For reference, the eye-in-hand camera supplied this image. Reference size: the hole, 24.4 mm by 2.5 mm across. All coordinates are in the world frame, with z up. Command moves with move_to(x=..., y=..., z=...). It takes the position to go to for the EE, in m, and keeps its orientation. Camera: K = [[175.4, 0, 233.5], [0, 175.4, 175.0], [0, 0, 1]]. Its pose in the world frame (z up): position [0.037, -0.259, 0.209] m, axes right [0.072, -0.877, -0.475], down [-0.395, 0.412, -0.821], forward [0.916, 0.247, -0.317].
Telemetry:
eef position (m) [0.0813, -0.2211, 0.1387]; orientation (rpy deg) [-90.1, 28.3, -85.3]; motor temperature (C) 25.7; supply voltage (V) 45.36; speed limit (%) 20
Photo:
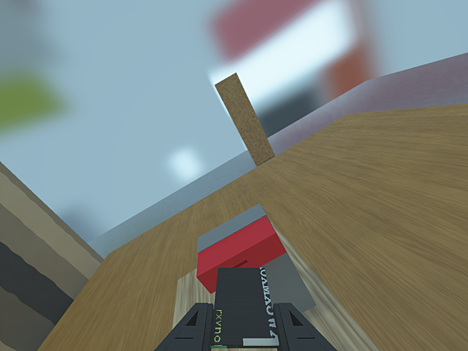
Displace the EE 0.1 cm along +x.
move_to(x=0.0823, y=-0.2211, z=0.1387)
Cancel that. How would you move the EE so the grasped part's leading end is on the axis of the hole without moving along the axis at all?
move_to(x=0.0780, y=-0.2075, z=0.1157)
